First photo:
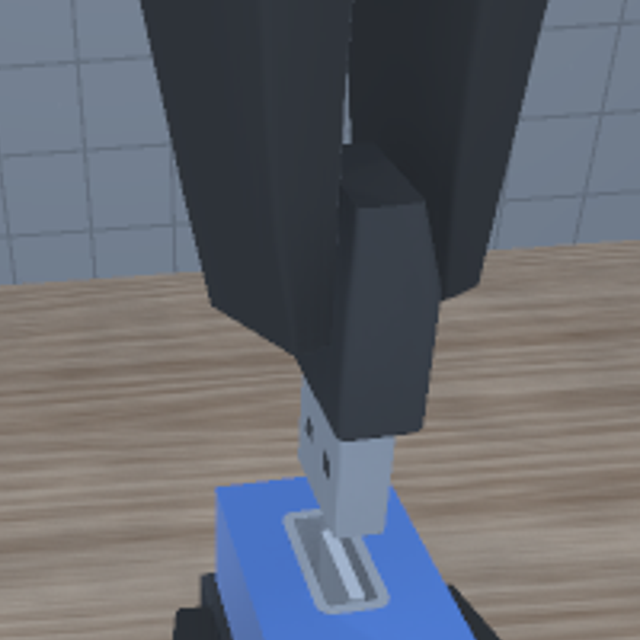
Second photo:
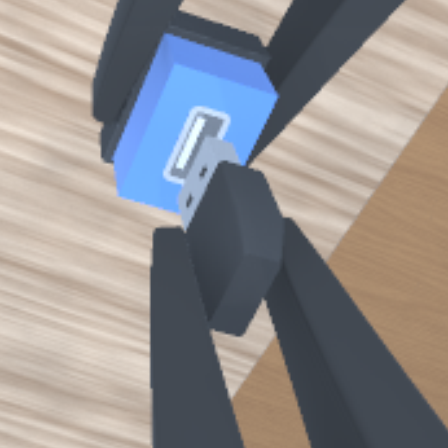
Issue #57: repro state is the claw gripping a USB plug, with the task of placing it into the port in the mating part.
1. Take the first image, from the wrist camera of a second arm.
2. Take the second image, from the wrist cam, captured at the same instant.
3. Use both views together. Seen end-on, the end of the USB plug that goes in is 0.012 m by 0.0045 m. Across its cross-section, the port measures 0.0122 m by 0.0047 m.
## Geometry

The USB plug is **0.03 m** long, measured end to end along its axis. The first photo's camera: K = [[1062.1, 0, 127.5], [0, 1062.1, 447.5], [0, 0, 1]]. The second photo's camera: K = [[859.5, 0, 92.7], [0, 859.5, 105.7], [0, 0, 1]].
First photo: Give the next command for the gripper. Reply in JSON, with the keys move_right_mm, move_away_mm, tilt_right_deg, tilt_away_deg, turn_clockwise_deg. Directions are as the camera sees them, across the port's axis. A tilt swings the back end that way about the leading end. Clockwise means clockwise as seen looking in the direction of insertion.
{"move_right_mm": 0.0, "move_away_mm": 0.1, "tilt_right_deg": 0, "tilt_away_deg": 0, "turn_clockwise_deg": 0}
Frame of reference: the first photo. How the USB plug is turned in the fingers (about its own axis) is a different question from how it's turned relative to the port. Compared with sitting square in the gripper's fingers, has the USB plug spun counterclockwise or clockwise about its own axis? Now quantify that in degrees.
Clockwise, 22°
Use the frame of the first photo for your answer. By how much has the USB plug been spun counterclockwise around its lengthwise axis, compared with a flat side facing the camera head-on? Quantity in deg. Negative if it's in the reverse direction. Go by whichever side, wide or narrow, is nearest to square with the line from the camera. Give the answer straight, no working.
20
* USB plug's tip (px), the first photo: (338, 494)
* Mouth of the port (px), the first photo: (333, 557)
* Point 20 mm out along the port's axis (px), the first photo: (348, 378)
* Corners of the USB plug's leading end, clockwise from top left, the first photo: (296, 458), (343, 452), (385, 534), (333, 541)
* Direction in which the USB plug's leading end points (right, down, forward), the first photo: [0.05, 0.80, 0.59]
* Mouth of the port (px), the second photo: (196, 147)
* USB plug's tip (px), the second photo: (204, 171)
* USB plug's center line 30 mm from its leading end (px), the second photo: (243, 295)
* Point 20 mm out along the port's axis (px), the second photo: (218, 216)
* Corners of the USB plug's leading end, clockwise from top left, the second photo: (205, 134), (233, 142), (202, 206), (175, 199)
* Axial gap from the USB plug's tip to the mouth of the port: 8 mm
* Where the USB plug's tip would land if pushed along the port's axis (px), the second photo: (196, 147)
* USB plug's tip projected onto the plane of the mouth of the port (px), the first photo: (333, 558)
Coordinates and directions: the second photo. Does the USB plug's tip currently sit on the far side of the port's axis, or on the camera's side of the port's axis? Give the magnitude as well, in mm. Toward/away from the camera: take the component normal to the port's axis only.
0 mm
